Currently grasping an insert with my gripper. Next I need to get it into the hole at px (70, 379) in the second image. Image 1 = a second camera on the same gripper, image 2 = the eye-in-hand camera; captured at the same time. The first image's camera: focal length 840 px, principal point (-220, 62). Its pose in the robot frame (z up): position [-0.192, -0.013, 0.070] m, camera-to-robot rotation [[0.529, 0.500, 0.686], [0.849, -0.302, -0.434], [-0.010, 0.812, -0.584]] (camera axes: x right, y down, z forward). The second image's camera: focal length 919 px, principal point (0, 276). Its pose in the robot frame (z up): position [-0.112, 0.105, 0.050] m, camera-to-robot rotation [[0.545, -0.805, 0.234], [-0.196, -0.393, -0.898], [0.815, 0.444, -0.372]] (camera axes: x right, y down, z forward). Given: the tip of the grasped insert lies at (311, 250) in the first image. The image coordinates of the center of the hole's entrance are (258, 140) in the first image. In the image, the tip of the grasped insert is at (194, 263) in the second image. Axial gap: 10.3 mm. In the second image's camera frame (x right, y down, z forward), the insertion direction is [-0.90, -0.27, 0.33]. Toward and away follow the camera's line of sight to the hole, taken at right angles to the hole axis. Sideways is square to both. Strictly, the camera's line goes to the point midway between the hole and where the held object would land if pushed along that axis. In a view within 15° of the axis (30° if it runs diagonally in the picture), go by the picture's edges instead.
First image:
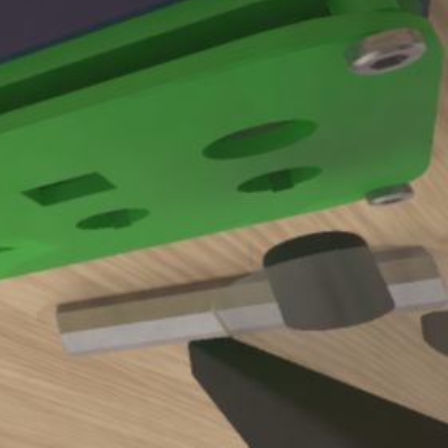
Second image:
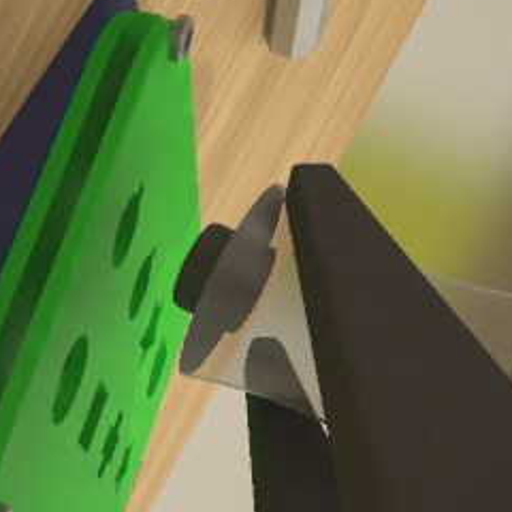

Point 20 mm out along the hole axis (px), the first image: (324, 312)
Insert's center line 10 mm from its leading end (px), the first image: (343, 325)
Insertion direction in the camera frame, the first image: [-0.10, -0.89, 0.44]
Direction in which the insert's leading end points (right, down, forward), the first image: [-0.02, -0.80, 0.60]
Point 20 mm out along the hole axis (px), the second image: (220, 429)
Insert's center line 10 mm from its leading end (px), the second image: (264, 296)
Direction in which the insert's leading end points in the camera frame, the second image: [-0.81, -0.43, 0.40]
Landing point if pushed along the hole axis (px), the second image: (120, 242)
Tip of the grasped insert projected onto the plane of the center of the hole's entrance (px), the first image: (282, 175)
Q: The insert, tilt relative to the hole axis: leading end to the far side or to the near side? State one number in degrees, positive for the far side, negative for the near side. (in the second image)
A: +5
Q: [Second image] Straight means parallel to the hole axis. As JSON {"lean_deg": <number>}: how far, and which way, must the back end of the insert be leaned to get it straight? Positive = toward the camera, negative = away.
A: {"lean_deg": -5}
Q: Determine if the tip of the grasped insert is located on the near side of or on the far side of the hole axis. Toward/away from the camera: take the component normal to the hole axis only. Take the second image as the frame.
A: Far side
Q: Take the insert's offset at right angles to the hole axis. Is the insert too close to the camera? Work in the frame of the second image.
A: No.
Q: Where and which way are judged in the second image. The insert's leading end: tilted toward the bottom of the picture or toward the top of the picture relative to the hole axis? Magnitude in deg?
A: 10 degrees up
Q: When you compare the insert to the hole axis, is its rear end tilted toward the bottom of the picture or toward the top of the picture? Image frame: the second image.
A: Down
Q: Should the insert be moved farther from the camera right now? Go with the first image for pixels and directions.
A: No
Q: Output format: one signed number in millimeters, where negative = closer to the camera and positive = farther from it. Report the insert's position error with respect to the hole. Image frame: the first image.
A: 20.0
